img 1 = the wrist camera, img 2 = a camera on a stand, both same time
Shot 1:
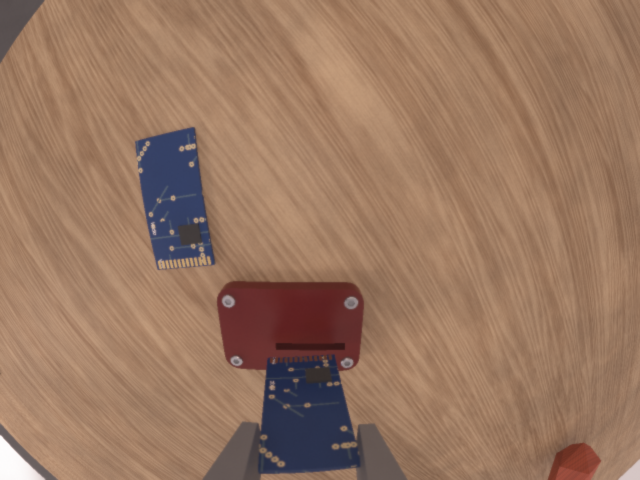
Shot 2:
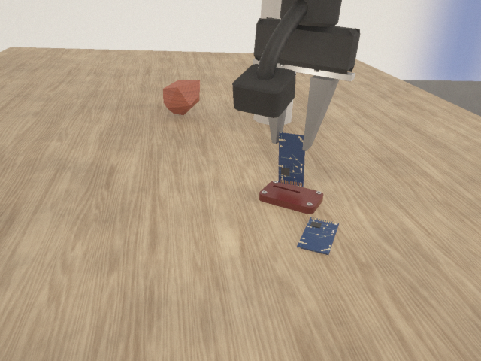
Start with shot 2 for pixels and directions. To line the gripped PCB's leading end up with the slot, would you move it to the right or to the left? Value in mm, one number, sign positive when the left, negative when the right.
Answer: +4.0

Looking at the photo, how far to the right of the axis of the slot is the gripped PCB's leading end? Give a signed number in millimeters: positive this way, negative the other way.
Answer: +4.0

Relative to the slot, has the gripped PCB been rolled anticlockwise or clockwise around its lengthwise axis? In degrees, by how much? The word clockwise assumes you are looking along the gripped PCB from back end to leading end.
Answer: 2° anticlockwise

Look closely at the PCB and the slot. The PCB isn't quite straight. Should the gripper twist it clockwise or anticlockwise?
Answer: clockwise

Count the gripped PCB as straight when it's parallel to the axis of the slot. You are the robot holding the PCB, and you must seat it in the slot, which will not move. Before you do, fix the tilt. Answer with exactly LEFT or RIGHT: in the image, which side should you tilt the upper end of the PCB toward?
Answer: RIGHT

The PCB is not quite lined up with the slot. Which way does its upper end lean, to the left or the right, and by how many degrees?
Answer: To the left, 4°
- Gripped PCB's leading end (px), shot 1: [301, 357]
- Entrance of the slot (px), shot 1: [310, 346]
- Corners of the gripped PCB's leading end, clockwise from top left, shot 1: [267, 357], [334, 353], [334, 356], [267, 360]
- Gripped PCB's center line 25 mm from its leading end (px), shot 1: [303, 398]
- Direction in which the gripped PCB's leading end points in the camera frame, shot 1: [-0.09, -0.23, 0.97]
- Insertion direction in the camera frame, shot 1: [-0.03, -0.26, 0.97]
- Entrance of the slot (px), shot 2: [286, 189]
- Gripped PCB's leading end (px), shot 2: [290, 184]
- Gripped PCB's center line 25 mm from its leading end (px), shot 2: [291, 162]
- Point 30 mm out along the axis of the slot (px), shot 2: [289, 163]
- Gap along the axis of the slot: 6.1 mm
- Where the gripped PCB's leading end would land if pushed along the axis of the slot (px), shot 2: [290, 189]
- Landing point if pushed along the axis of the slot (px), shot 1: [301, 349]

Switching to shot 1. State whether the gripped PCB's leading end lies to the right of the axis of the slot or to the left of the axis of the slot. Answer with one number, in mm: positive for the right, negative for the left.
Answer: -3.8
